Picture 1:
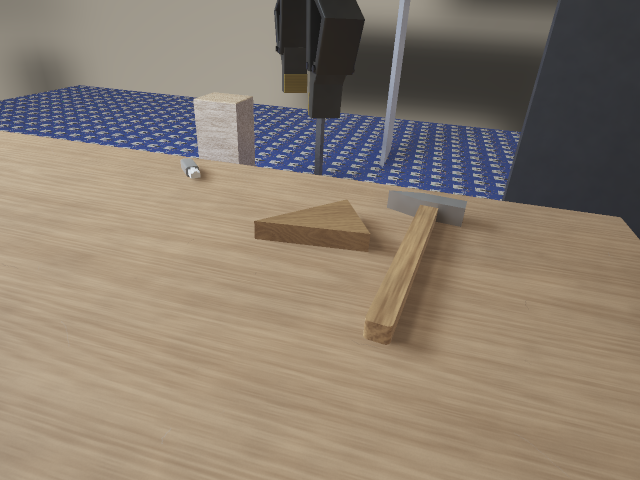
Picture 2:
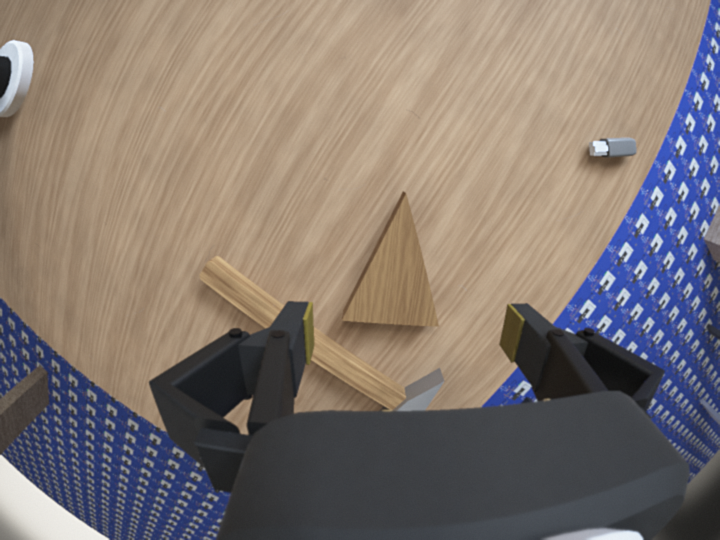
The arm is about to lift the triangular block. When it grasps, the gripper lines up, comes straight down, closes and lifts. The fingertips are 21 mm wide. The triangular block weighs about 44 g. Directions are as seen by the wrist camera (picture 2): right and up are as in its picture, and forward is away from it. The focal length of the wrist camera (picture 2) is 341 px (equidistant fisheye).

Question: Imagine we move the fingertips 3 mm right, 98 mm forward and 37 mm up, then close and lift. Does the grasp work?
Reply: No.

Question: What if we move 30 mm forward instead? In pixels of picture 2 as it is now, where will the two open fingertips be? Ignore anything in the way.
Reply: (321, 314) and (480, 316)

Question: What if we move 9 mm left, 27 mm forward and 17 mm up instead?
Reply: (303, 282) and (468, 284)
